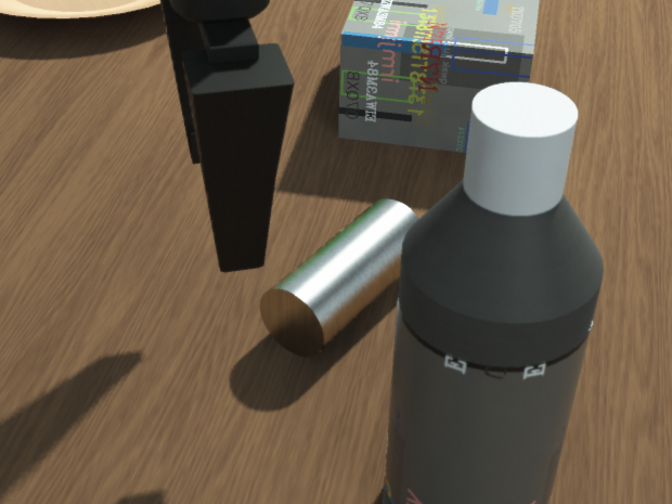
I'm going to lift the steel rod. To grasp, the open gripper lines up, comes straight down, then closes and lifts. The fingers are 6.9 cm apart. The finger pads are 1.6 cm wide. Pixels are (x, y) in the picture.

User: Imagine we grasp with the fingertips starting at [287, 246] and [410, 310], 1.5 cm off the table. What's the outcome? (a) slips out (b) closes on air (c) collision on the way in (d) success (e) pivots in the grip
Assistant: d
